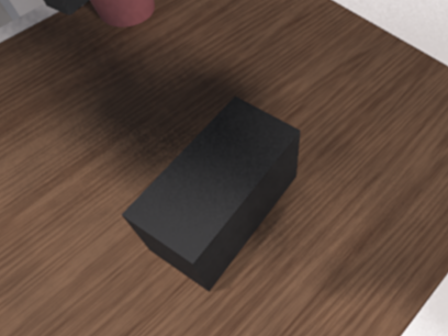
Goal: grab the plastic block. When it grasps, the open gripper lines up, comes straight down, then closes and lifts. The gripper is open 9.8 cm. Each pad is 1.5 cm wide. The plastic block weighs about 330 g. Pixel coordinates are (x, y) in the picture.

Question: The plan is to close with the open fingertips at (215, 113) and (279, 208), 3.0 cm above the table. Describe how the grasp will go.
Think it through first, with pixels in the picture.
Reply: Way in: clear.
The fingers overlap it by 3.0 cm from their tips.
Width at the pads: 6.9 cm
Once gripped, the pads press on it about 20° from head-on.
Weight: about 330 g
Center of mass: (222, 192), 3.1 cm horizontally from the middle of where it's gripped
That's more twist than the pads can resist.
Answer: It swings in the fingers, since they grip too far from its center of mass.
